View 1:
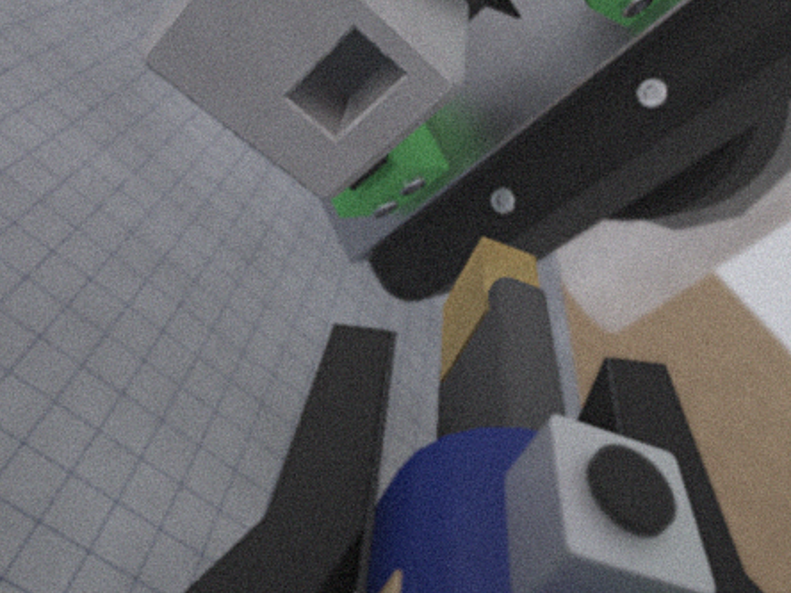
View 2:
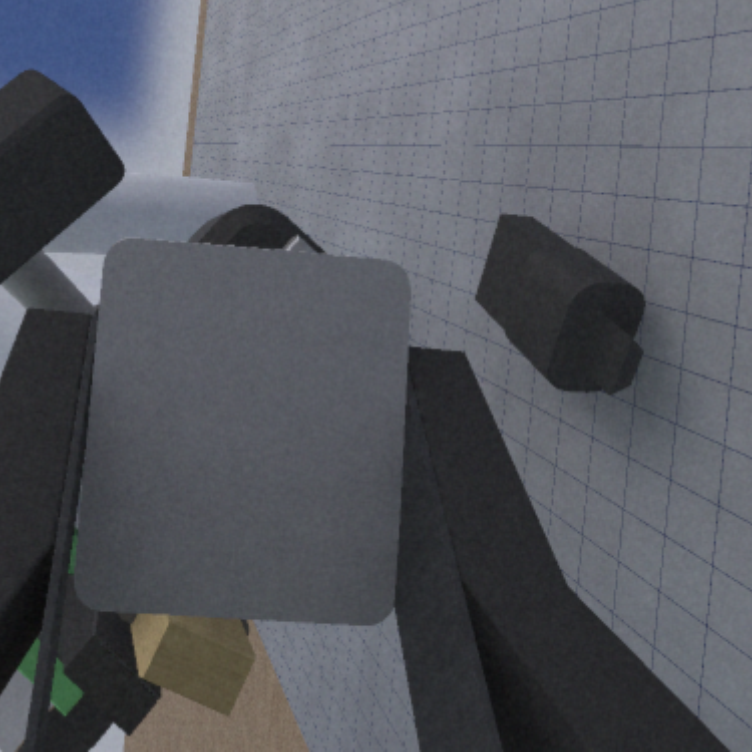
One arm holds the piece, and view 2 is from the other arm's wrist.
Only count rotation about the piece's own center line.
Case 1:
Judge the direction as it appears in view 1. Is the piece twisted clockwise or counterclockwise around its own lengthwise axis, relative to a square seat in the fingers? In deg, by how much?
15.9° clockwise

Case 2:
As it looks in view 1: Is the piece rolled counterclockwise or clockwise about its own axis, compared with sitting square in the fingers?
clockwise
